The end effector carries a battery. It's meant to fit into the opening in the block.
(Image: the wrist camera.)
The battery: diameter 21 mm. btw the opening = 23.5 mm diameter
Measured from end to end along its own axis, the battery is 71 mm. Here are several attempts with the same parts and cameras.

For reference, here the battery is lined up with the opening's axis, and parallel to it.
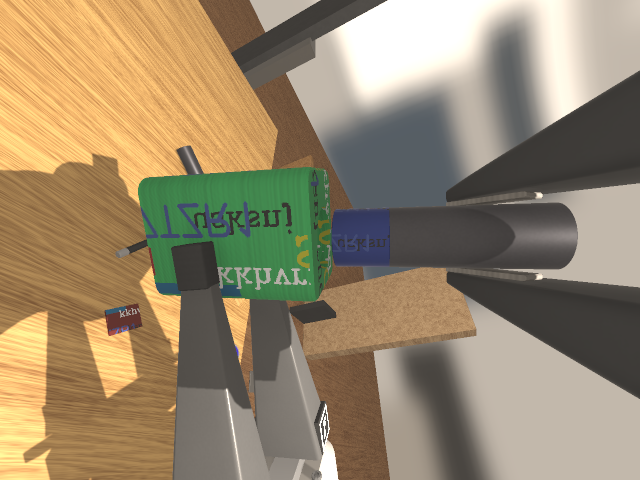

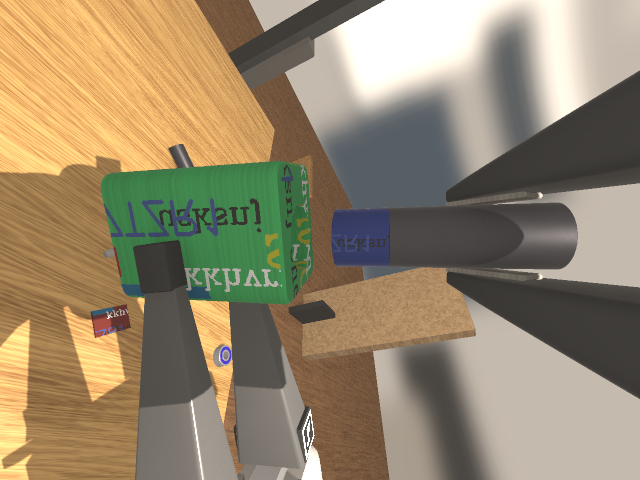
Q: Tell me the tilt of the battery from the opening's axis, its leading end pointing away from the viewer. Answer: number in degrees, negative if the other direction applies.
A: 0

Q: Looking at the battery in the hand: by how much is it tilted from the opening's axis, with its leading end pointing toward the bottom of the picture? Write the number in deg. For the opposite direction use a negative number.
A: 0

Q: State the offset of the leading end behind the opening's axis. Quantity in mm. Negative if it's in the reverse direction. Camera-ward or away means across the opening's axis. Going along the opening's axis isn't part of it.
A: +7.0

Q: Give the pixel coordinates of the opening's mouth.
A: [301, 236]

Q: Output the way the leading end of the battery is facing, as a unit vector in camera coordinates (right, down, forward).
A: [-0.98, 0.01, 0.22]

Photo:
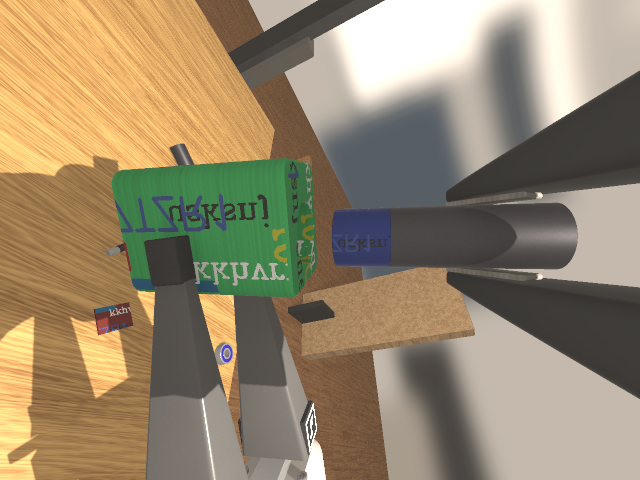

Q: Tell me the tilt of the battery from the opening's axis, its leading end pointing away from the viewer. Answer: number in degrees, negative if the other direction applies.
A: -1

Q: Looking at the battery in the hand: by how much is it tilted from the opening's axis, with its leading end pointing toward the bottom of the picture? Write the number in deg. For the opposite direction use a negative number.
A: 0

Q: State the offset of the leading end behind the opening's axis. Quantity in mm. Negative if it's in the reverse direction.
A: +3.3

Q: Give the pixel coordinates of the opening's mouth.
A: [306, 232]

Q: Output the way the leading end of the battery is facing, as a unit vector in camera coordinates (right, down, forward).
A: [-0.98, 0.01, 0.20]

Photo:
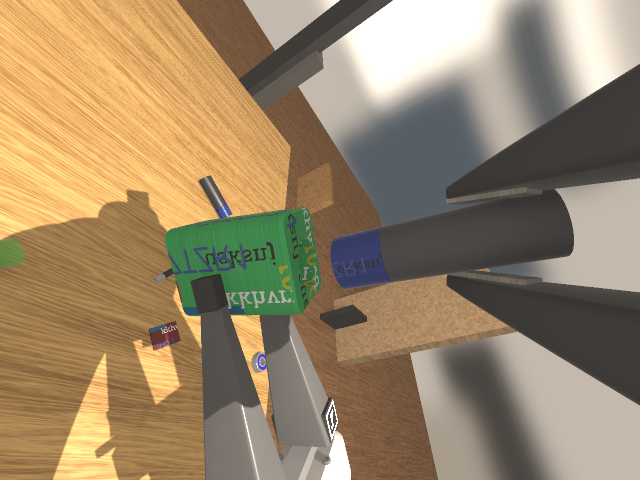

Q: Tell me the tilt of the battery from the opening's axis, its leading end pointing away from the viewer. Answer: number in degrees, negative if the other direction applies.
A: +8

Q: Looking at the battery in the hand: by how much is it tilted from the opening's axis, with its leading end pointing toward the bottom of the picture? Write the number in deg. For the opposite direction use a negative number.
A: +6

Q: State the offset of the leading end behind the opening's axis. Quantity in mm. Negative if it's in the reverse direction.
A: -13.2

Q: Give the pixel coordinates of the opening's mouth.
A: [307, 262]

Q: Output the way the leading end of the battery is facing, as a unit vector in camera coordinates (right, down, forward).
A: [-0.88, 0.21, 0.42]

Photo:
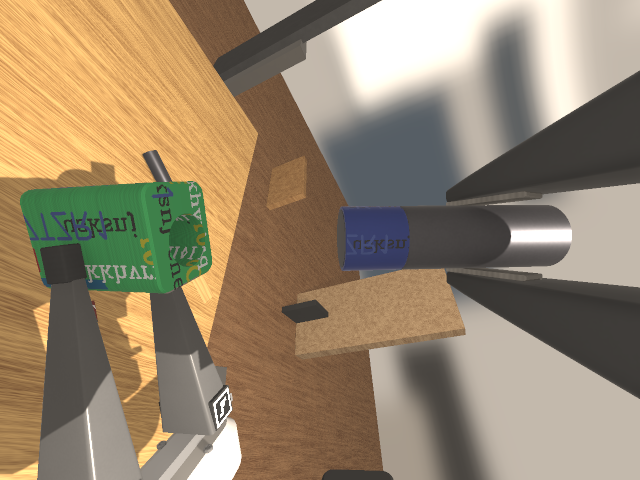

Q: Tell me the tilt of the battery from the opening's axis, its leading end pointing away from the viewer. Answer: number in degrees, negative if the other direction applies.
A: -16

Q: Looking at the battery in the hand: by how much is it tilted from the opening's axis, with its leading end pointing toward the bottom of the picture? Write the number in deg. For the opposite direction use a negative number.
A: 0

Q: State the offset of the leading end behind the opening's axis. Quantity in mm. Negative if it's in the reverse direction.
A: -16.8

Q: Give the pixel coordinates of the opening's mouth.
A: [188, 240]

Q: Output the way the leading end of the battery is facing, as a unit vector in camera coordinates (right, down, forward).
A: [-1.00, 0.01, -0.06]

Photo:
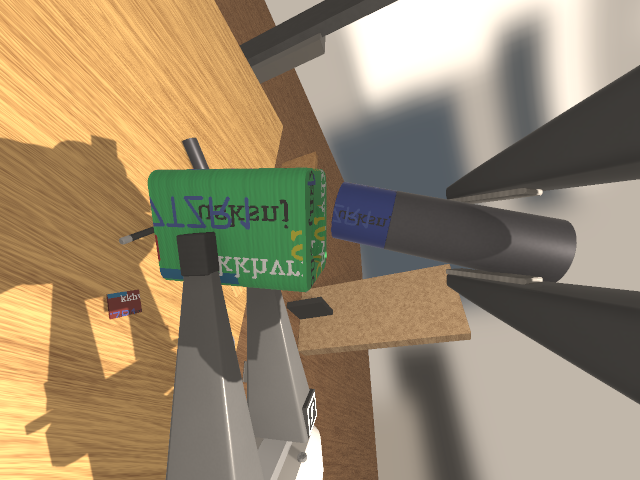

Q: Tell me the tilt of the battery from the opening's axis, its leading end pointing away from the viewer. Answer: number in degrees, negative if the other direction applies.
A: +1

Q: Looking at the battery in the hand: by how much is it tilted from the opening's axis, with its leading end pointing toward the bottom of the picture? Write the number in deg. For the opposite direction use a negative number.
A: -10

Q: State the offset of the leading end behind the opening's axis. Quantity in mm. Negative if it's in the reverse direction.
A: -5.8

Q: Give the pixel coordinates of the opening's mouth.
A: [318, 233]

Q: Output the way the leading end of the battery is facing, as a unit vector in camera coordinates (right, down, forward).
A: [-0.95, -0.21, 0.22]

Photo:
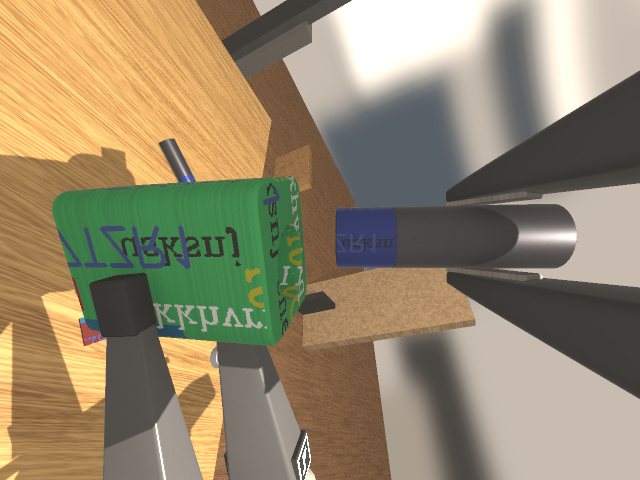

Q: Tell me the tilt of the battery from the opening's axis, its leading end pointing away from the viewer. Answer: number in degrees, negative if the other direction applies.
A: -7

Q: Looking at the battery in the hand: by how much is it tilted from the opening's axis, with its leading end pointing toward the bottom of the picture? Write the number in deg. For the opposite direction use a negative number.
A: 0

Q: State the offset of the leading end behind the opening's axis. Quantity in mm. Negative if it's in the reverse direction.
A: +14.9

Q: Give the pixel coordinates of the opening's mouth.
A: [291, 261]

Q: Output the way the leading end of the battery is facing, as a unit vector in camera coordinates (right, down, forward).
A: [-1.00, 0.01, 0.10]

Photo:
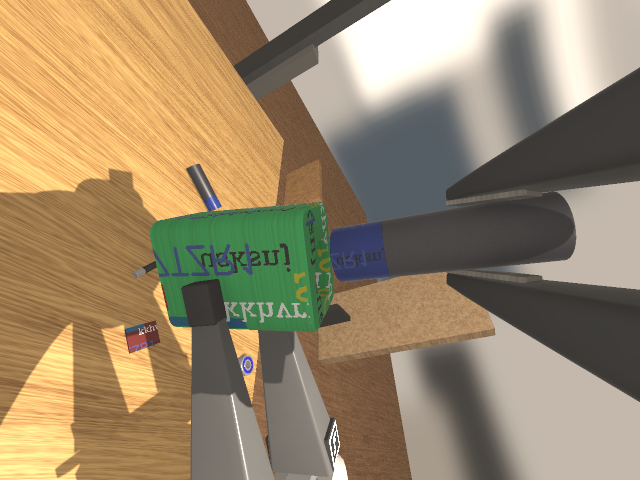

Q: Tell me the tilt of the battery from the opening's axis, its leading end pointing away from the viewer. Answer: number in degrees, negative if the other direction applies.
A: +6

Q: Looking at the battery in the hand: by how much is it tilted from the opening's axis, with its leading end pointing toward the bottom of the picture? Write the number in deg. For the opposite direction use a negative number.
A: +5

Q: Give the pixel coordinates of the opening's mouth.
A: [323, 268]

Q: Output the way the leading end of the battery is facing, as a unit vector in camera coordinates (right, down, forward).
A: [-0.93, 0.15, 0.34]
